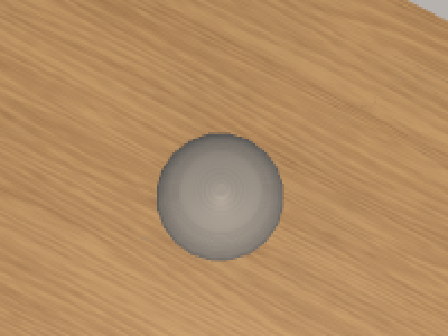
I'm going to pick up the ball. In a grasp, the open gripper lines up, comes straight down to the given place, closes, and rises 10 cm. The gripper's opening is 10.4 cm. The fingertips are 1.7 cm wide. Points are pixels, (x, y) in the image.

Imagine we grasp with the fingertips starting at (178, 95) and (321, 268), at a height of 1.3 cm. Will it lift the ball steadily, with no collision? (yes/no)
yes
